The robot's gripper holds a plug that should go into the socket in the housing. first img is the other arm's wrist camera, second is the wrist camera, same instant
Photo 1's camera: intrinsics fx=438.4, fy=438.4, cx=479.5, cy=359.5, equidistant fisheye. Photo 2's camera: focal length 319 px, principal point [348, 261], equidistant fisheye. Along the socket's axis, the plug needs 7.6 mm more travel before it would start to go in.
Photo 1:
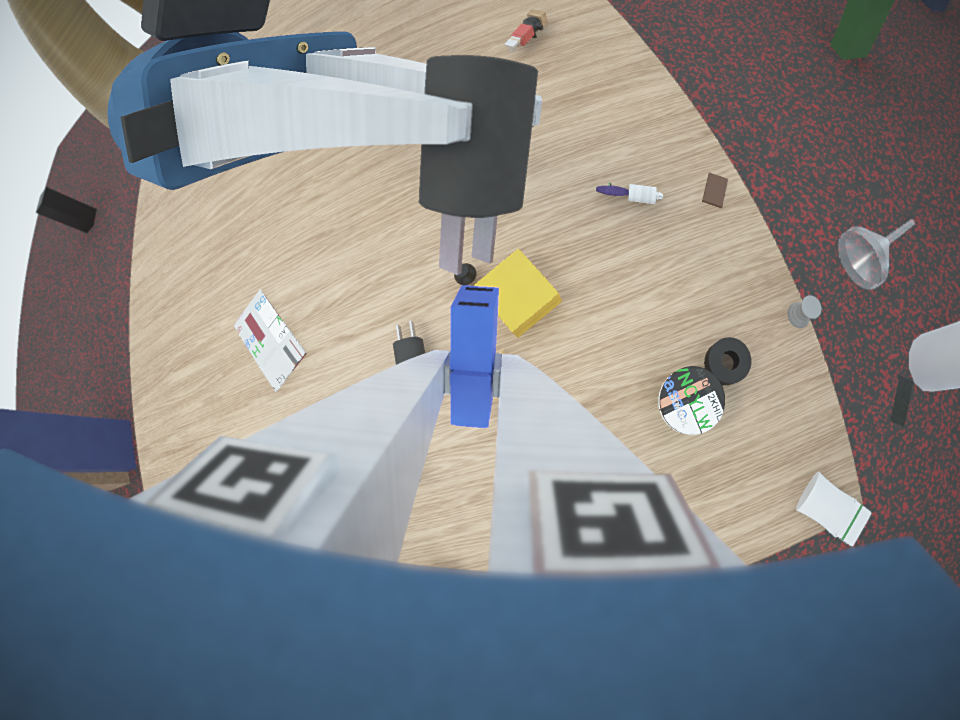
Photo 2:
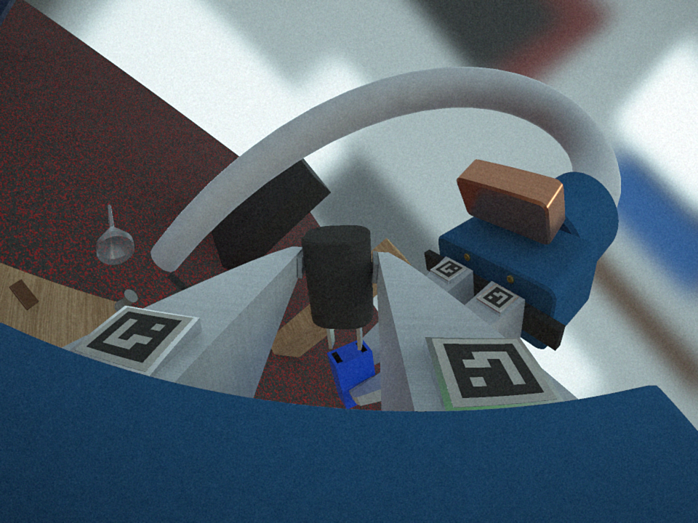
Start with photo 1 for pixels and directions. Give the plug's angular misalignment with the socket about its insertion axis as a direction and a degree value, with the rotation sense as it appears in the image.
clockwise 33 deg
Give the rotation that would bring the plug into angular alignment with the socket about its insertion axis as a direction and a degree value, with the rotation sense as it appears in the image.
anticlockwise 33 deg
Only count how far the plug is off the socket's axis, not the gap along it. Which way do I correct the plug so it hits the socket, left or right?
right
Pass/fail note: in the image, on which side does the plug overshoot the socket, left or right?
Left
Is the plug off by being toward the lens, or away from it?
Away from the lens, 2 mm.
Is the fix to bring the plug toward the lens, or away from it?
Toward the lens, 2 mm.
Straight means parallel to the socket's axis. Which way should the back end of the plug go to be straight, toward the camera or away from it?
Away from the camera, by 7°.
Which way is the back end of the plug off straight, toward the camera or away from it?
Toward the camera, by 7°.
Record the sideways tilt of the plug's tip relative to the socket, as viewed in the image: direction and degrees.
Left, 3°
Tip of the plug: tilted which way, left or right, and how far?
3° to the left
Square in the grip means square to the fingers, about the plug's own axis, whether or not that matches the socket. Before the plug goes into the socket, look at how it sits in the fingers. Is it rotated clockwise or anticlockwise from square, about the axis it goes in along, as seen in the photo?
It's rotated clockwise from square.
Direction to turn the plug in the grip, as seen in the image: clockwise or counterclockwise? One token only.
counterclockwise
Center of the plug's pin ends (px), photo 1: [466, 265]
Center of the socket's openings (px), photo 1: [476, 296]
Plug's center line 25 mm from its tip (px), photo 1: [474, 170]
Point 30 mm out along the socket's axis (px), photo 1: [480, 180]
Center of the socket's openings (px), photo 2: [349, 352]
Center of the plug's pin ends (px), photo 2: [346, 345]
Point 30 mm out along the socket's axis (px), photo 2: [339, 300]
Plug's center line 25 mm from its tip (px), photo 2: [341, 296]
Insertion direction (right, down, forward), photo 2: [0.14, 0.87, 0.48]
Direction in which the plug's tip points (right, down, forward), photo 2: [0.07, 0.92, 0.39]
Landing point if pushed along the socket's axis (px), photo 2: [348, 357]
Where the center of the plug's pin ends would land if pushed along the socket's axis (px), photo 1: [465, 293]
